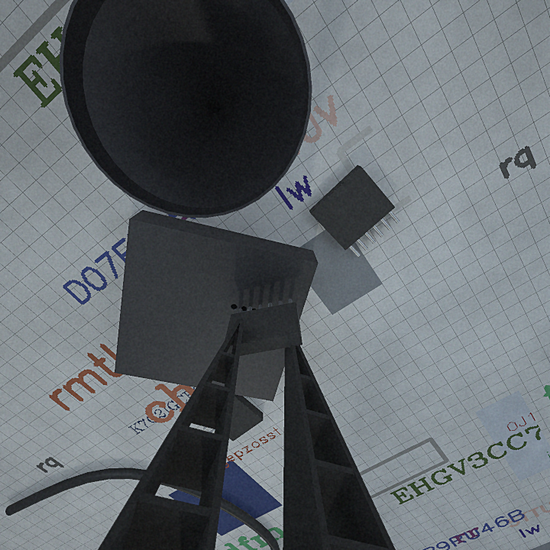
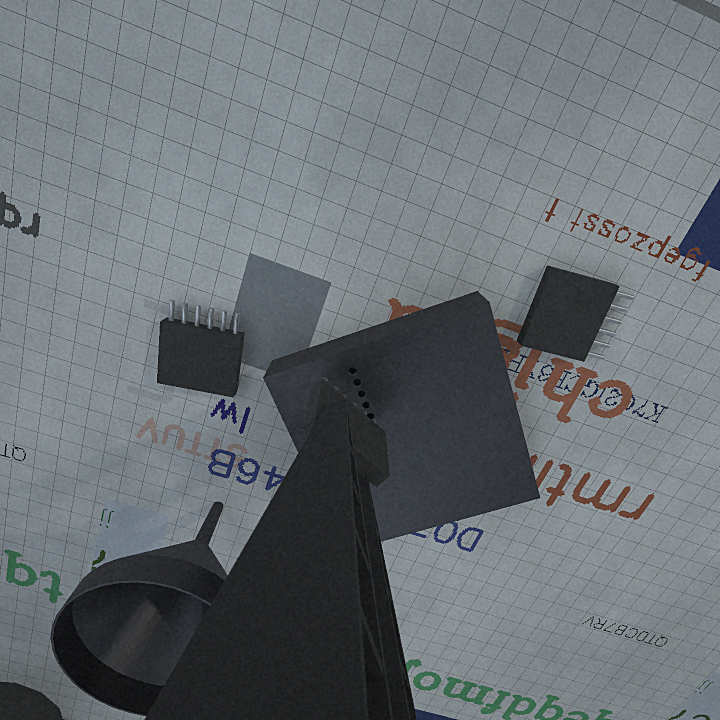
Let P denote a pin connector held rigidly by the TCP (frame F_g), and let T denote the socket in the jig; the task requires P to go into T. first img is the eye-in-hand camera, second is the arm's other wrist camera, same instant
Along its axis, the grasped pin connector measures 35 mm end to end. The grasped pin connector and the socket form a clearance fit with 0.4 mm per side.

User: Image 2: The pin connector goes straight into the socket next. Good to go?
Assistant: No. Twist the pin connector 27 deg clockwise, as seen from its rear end. Move the pin connector 5.4 mm right. Then guide it straight in.

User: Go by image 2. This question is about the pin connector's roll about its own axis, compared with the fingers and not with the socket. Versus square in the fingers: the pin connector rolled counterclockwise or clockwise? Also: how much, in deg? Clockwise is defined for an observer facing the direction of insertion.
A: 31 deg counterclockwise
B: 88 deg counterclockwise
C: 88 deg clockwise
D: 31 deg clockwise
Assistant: A
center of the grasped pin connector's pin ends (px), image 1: (265, 305)
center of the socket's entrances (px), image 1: (258, 312)
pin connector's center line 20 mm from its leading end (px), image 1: (264, 326)
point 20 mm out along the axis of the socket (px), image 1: (258, 333)
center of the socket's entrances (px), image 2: (363, 400)
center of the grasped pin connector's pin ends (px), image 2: (349, 400)
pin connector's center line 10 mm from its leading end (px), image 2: (348, 413)
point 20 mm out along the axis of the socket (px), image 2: (363, 426)
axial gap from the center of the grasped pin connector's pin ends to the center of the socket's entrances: 0.8 mm
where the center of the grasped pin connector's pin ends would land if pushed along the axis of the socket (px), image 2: (349, 399)
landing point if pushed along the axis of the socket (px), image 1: (265, 304)

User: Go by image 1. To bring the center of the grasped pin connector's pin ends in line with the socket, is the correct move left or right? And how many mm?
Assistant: 3.2 mm left

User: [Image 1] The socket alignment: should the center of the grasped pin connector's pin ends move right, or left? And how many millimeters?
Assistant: 3.2 mm left
